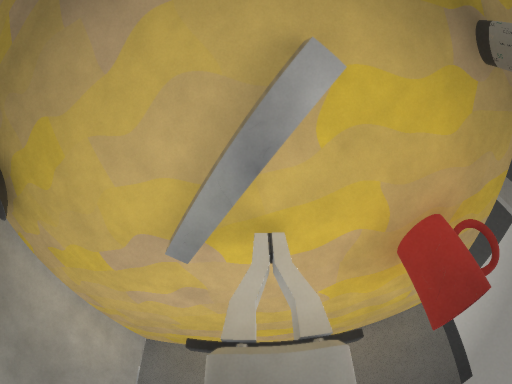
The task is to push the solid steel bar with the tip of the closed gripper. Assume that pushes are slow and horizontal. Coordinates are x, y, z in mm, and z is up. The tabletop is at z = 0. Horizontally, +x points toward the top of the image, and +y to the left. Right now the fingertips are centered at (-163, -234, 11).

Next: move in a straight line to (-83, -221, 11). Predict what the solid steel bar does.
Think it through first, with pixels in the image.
The push goes from (269, 238) to (249, 134).
In the image, it goes mostly up.
The center of mass is at (228, 178).
The push's line passes right of the center of mass.
Pushing up, right of the center of mass, turns it counterclockwise.
Answer: It slides, and turns counterclockwise by about 15° (seen from above).
